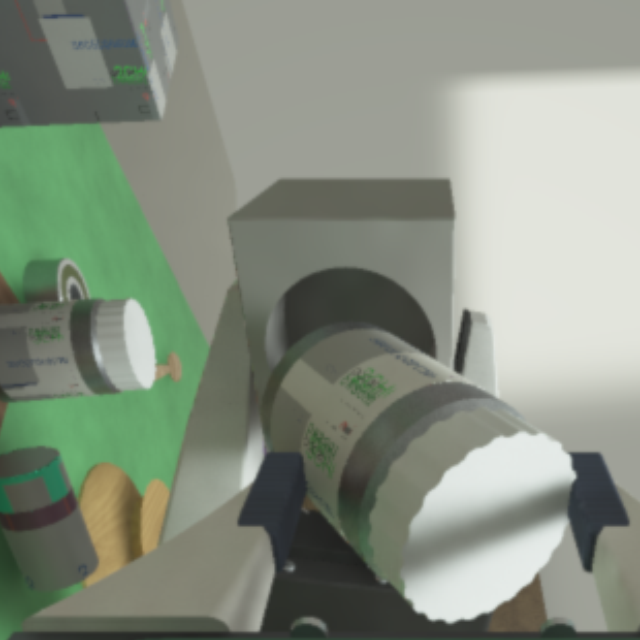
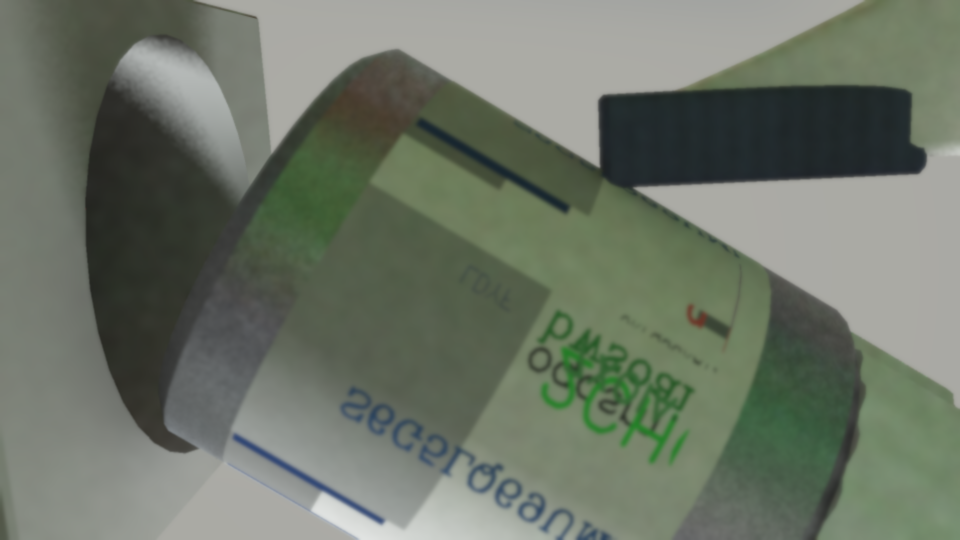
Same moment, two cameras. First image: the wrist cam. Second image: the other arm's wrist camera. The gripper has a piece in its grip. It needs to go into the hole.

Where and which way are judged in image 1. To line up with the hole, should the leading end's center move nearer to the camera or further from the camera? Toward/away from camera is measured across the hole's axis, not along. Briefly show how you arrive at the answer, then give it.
Image 1: leading end at (339, 403), hole at (351, 354)
Image 2: leading end at (277, 231), hole at (190, 244)
Let g be the gap along the axis, d the offset away from image 1's camera, and s the offset to the right in image 1
s ≈ 0.5 mm
In image 1 it looks 13.2 mm out along the axis: 0.38 g + 0.92 d = 13.2
In image 2 it looks 8.8 mm out along the axis: 0.93 g - 0.37 d - 0.06 s = 8.8
Solving: g = 13.1 mm, d = 9.0 mm
=> nearer
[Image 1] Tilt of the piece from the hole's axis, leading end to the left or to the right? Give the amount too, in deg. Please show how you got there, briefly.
Leading end at (339, 403)
50 mm back along its center line: (444, 491)
If it were straight, that would be at (310, 509)
The difference has a component of 125.4 px to the right
At about 4.78 px/mm, that's 125.4 / 4.78 = 26.2 mm
Its rear end leans asin(26.2 / 50) = 32° that way, so its leading end points to the left
=> left, 32°
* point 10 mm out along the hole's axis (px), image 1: (347, 368)
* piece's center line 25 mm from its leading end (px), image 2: (482, 351)
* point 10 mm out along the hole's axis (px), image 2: (274, 241)
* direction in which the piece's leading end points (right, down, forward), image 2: [-0.86, -0.51, -0.03]
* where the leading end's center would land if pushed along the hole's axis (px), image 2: (156, 236)
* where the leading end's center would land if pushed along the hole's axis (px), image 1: (345, 383)
